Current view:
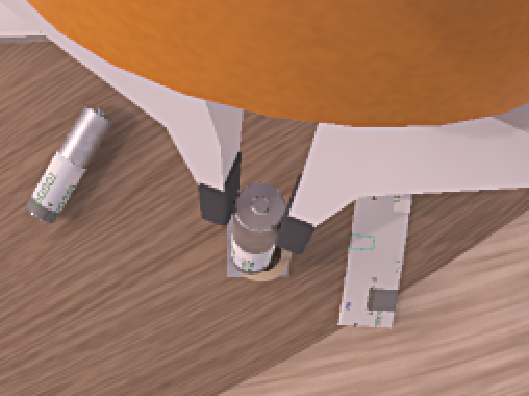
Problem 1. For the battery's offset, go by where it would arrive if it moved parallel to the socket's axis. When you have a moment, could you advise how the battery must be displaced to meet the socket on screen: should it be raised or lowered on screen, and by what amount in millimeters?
Raised, 1.3 mm

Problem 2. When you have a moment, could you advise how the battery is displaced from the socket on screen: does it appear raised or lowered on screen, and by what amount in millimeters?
Lowered, 1.3 mm

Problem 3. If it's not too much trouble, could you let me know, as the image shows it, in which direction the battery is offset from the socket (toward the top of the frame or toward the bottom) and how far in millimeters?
Toward the bottom of the frame, 1.3 mm

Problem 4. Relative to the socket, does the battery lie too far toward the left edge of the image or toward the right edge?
It lies too far toward the left edge.

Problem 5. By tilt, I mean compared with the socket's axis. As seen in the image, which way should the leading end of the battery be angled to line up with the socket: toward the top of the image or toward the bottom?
top
